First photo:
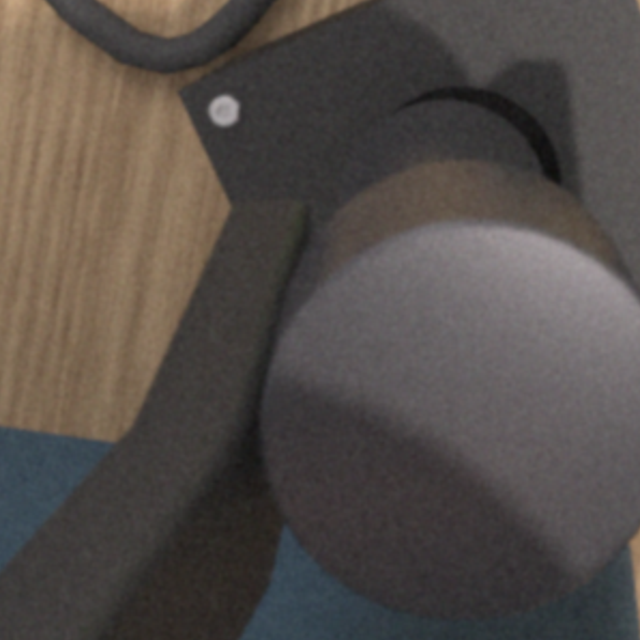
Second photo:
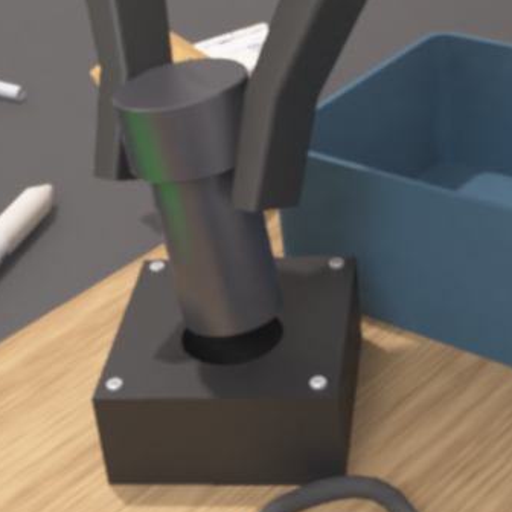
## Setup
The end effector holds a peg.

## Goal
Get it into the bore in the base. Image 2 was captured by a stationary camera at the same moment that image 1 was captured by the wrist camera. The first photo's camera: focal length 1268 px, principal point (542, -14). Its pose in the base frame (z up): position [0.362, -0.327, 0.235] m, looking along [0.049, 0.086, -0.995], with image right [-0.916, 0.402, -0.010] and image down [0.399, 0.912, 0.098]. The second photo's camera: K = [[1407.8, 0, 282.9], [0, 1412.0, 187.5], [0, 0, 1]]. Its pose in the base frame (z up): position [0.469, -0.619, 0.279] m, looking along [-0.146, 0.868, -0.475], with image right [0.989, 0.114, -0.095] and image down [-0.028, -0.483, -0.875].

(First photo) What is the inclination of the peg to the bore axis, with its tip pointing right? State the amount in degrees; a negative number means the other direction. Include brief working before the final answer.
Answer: Tip at (443, 201)
50 mm back along its center line: (462, 339)
If it were straight, that would be at (400, 332)
The difference has a component of 61.6 px right
At about 9.81 px/mm, that's 61.6 / 9.81 = 6.3 mm
Its tail end leans asin(6.3 / 50) = 7° that way, so its tip points left
=> -7
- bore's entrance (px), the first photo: (461, 185)
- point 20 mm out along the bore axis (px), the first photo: (450, 224)
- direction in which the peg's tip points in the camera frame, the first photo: [-0.12, -0.11, 0.99]
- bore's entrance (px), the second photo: (232, 334)
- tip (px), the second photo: (233, 309)
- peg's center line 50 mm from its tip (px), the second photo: (195, 149)
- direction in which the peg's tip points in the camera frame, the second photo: [0.19, 0.90, 0.40]
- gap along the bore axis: 9.2 mm
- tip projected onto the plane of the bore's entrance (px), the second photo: (237, 336)
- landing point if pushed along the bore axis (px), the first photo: (449, 184)
